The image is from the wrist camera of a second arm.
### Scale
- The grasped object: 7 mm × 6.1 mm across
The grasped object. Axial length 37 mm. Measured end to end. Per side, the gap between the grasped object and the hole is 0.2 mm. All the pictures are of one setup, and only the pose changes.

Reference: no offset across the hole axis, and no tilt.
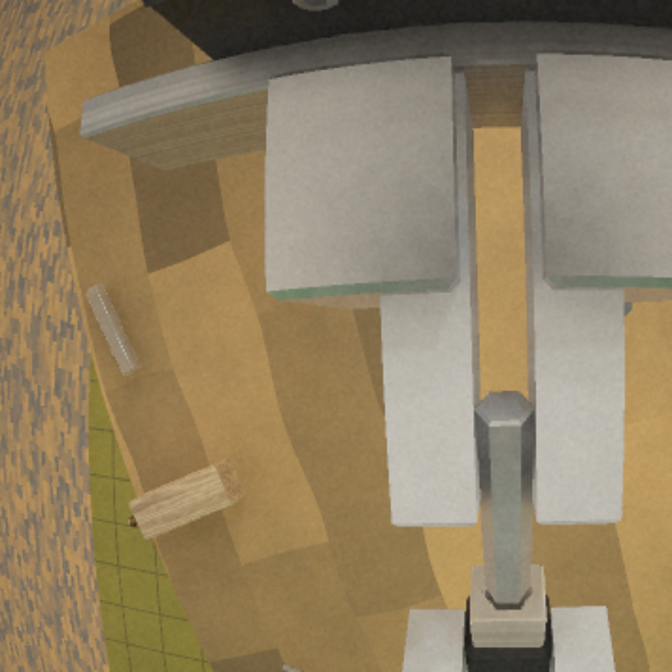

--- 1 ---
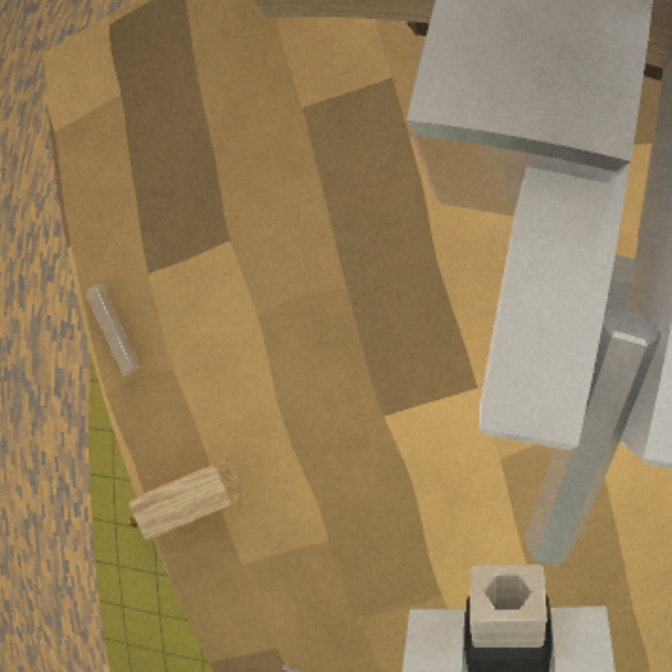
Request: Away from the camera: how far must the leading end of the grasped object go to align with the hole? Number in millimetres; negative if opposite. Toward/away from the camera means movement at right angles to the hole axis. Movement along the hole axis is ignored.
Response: 0.9
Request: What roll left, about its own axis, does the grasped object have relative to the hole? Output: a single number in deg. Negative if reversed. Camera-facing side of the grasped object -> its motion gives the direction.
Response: 11
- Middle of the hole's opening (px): (507, 590)

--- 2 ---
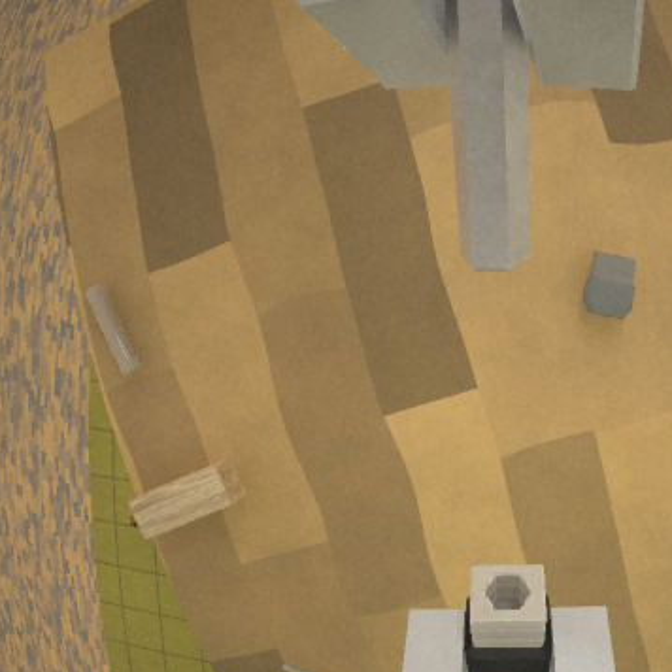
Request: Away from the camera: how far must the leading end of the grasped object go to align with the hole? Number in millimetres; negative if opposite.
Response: -3.3
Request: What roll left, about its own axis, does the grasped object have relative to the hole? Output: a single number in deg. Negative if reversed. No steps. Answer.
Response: 8
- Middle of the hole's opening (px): (507, 590)

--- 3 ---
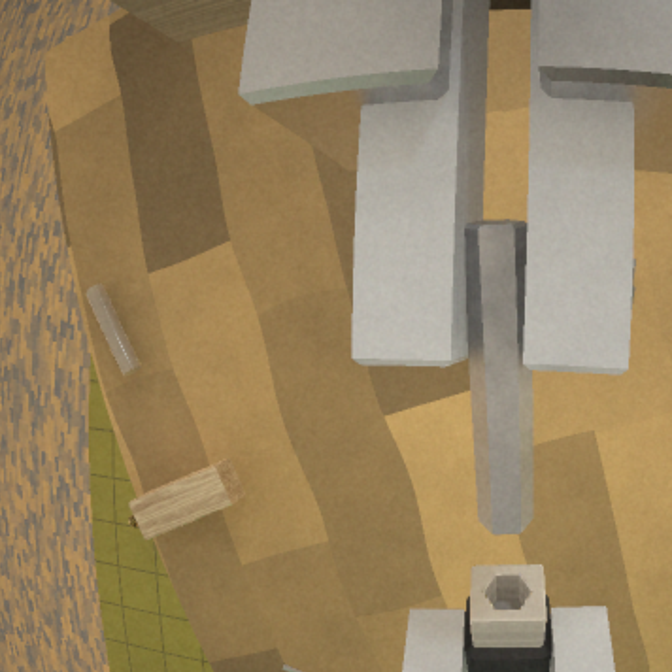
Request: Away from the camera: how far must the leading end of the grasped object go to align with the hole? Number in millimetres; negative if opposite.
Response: 3.3
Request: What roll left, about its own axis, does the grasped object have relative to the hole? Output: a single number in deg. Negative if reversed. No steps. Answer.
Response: -2
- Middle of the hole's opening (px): (507, 590)

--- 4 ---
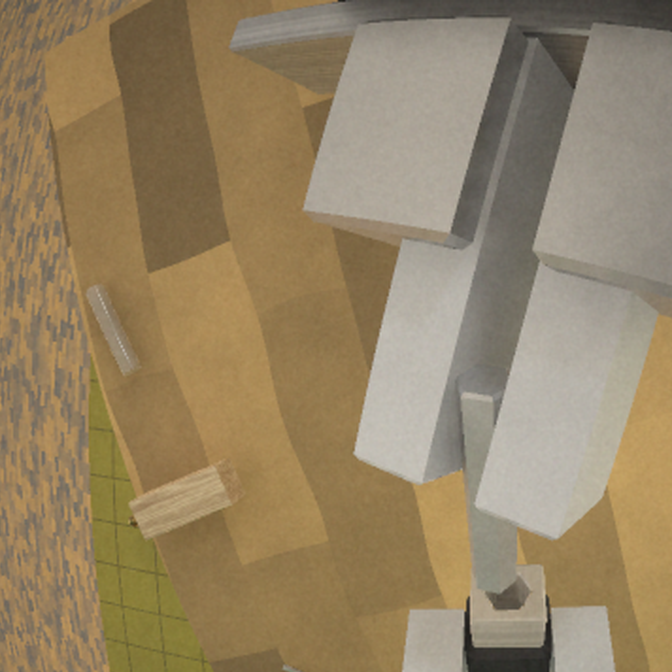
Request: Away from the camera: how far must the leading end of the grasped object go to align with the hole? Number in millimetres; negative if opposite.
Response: 0.5
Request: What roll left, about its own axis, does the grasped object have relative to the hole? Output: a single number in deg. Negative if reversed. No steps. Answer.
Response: 16
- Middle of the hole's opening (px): (507, 590)

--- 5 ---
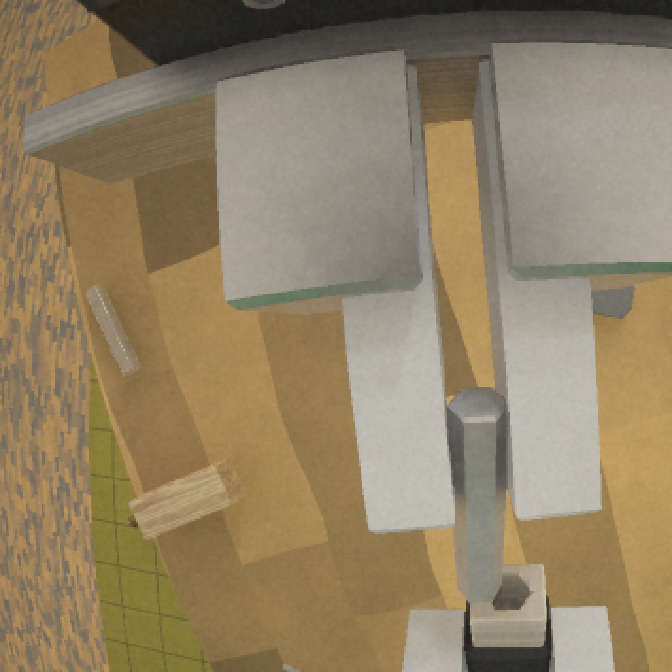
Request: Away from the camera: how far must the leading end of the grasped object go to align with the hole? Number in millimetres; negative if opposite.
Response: 0.4
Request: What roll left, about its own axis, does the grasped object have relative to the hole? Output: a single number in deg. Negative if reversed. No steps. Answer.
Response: -5
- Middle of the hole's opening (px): (507, 590)
